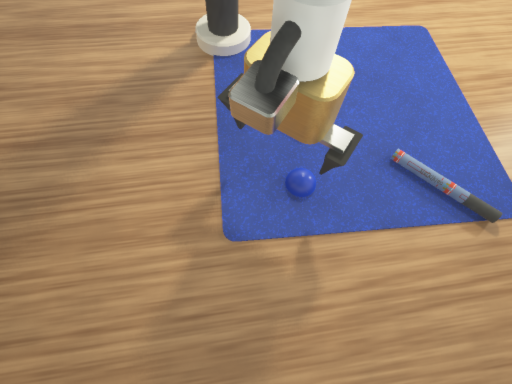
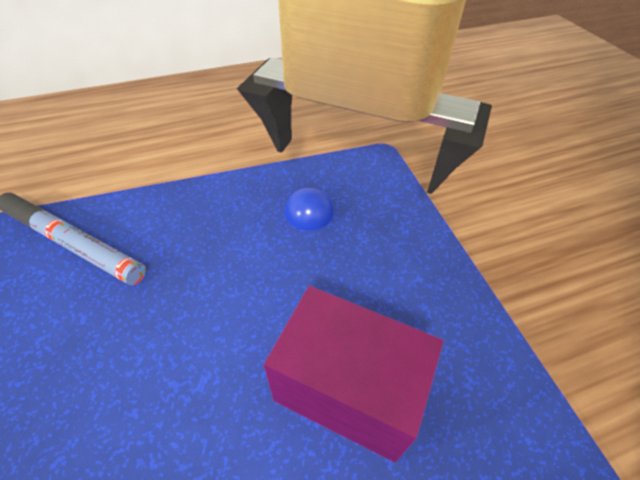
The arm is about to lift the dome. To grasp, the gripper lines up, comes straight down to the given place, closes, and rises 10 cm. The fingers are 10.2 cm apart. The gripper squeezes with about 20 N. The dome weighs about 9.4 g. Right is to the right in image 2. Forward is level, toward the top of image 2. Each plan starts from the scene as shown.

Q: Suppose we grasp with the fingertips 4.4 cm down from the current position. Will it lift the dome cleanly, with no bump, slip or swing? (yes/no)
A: no

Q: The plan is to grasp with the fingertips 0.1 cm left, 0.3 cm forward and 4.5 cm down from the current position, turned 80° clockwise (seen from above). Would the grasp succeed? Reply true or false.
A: false

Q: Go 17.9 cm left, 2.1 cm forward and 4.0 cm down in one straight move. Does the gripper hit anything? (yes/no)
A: no
